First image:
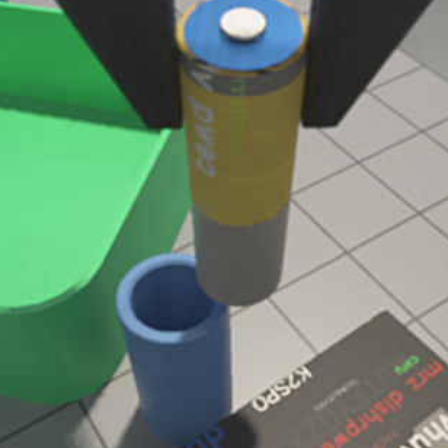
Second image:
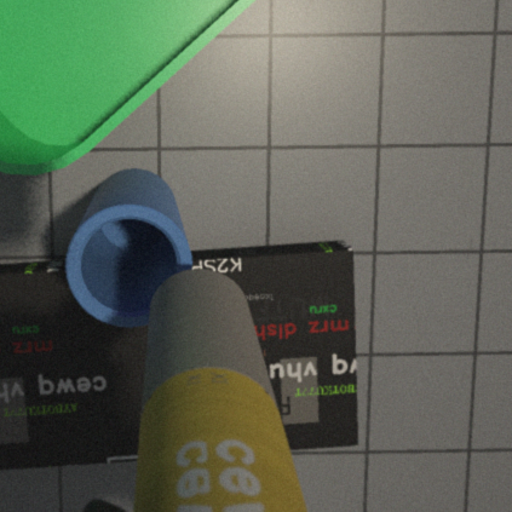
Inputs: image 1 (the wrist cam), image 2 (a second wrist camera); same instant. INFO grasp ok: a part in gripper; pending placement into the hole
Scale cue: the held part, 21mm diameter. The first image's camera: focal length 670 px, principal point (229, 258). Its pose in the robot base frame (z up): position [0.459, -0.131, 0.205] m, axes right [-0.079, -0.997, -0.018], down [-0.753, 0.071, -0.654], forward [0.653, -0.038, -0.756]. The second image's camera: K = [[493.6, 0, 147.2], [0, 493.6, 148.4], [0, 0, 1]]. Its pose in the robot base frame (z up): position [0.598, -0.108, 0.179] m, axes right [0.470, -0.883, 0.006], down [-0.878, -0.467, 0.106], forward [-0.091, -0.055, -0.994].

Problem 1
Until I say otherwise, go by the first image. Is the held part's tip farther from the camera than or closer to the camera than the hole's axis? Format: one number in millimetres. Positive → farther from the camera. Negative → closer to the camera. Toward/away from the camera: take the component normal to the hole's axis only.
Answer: 0
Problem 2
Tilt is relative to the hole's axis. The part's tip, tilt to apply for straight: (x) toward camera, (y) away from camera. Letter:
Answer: x
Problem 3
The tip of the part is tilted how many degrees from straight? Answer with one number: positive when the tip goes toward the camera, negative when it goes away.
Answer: -7°
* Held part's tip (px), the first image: (239, 270)
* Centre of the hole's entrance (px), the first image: (172, 294)
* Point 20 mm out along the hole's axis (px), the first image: (165, 241)
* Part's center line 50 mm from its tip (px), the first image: (241, 121)
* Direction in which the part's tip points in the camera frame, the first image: [0.00, 0.56, 0.83]
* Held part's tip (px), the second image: (198, 313)
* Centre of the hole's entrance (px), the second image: (129, 267)
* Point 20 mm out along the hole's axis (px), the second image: (125, 304)
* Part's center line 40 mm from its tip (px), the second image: (214, 475)
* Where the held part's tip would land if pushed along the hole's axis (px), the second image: (195, 299)
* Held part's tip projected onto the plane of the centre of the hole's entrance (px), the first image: (239, 288)
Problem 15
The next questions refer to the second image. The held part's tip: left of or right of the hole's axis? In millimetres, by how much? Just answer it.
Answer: Right, 14 mm
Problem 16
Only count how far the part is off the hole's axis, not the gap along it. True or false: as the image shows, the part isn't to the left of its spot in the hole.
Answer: True
